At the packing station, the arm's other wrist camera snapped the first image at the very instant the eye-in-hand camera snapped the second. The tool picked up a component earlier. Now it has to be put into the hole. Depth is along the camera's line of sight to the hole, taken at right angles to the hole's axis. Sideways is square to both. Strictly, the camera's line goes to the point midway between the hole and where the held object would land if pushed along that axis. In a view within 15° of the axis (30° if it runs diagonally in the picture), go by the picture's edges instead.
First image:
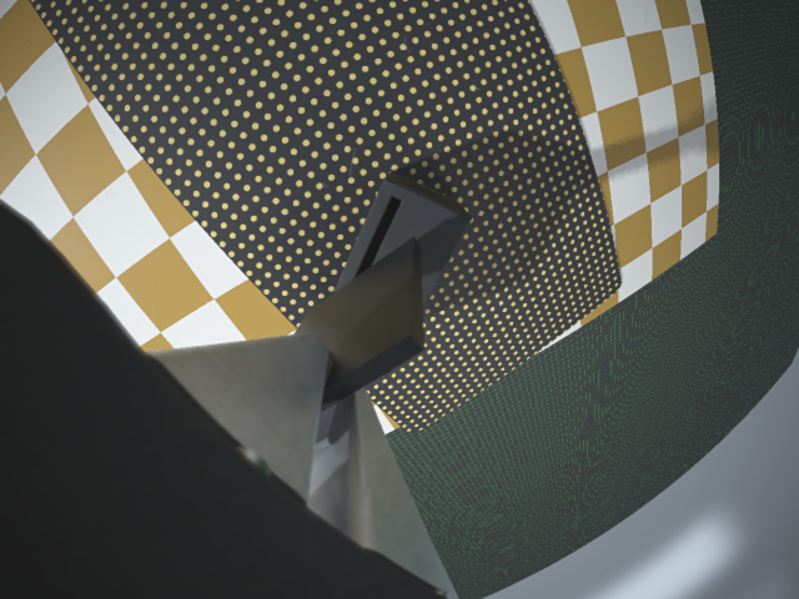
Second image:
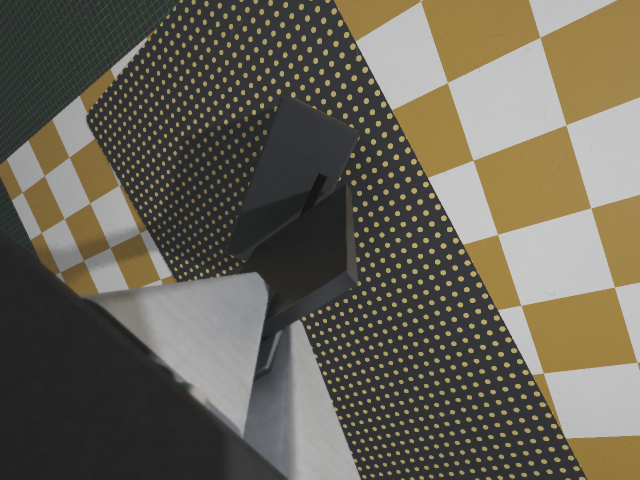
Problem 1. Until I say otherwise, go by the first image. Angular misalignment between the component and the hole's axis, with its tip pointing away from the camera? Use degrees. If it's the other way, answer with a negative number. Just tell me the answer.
+0.7
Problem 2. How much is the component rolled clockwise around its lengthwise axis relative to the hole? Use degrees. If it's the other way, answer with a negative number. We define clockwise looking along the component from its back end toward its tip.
+28.7
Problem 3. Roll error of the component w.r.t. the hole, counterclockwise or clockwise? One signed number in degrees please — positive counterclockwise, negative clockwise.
-28.7
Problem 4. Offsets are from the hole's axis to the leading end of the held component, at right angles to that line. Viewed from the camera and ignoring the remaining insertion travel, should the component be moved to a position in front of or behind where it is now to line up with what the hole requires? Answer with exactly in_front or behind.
in_front
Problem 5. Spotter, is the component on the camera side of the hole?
No
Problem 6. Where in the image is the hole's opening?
(369, 257)
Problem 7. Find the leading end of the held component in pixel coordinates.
(361, 279)
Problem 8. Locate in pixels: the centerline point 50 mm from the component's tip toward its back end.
(340, 327)
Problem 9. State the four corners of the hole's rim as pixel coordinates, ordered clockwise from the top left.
(392, 196), (402, 200), (349, 313), (340, 309)
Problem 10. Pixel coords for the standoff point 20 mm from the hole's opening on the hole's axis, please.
(364, 270)
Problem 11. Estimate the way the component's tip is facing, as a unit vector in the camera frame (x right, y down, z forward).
[0.04, -0.36, 0.93]
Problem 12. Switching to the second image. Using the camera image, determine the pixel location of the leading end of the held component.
(301, 220)
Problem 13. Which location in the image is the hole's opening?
(300, 224)
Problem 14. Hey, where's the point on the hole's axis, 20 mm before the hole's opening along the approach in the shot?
(295, 236)
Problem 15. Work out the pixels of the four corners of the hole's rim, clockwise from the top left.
(318, 173), (326, 177), (284, 268), (277, 265)
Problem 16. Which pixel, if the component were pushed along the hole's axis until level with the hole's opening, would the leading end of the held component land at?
(304, 213)
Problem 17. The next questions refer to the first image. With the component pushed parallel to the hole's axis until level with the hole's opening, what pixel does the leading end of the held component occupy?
(364, 270)
